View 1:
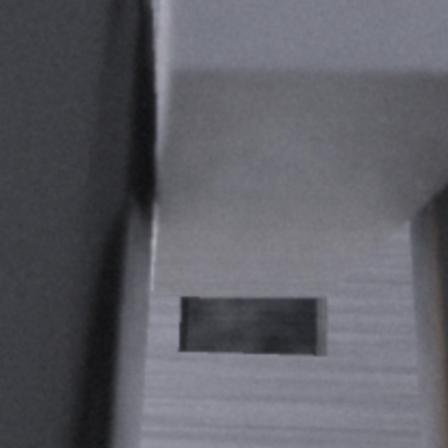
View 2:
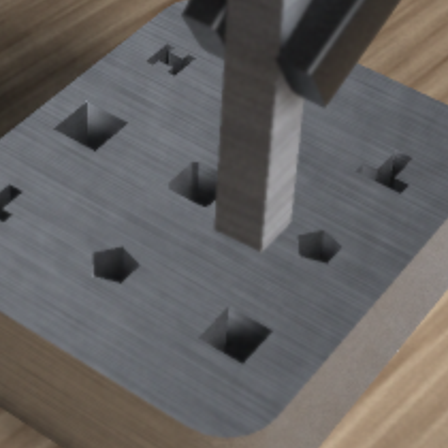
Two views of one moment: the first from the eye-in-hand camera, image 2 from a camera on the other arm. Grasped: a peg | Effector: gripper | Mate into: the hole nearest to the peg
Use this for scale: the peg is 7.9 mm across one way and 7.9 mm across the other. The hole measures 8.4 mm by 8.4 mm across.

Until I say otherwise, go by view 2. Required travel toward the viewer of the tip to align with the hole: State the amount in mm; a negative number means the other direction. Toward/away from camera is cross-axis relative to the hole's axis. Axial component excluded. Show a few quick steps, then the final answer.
Tip at (252, 226), hole at (235, 334)
Gap along the axis ≈ 24.7 mm
Pushed straight in, it lands at (241, 337)
Its miss has a component of 2.6 px toward the viewer
Scale that way ≈ 4.94 px/mm
Offset = 2.6 / 4.94 = 0.5 mm
So: -0.5
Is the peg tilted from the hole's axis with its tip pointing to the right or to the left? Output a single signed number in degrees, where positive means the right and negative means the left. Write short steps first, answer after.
Tip at (252, 226)
30 mm back along its center line: (266, 52)
If it were straight, that would be at (269, 61)
The difference has a component of 3.3 px to the left
At about 7.84 px/mm, that's 3.3 / 7.84 = 0.4 mm
Its tail end leans asin(0.4 / 30) = 1° that way, so its tip points to the right
So: 1
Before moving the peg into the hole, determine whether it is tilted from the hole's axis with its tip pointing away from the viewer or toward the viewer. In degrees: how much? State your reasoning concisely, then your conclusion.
Tip at (252, 226)
30 mm back along its center line: (266, 52)
If it were straight, that would be at (269, 61)
The difference has a component of 8.7 px away from the viewer
At about 4.9 px/mm, that's 8.7 / 4.9 = 1.8 mm
Its tail end leans asin(1.8 / 30) = 3° that way, so its tip points toward the viewer
So: toward, 3°
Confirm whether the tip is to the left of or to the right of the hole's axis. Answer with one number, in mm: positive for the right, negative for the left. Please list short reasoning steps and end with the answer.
Tip at (252, 226), hole at (235, 334)
Gap along the axis ≈ 24.7 mm
Pushed straight in, it lands at (241, 337)
Its miss has a component of 5.8 px to the right
Scale that way ≈ 6.46 px/mm
Offset = 5.8 / 6.46 = 0.9 mm
So: 0.9
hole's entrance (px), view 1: (255, 278)
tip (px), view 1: (237, 211)
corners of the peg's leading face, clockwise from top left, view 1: (154, 125), (322, 127), (322, 297), (151, 296)
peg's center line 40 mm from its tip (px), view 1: (296, 61)
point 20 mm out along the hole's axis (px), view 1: (259, 226)
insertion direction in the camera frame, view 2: [-0.04, 0.70, 0.71]
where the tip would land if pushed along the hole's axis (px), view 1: (237, 278)
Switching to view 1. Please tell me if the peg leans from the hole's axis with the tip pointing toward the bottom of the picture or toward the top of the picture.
up
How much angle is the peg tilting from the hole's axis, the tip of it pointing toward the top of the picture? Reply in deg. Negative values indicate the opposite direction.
3
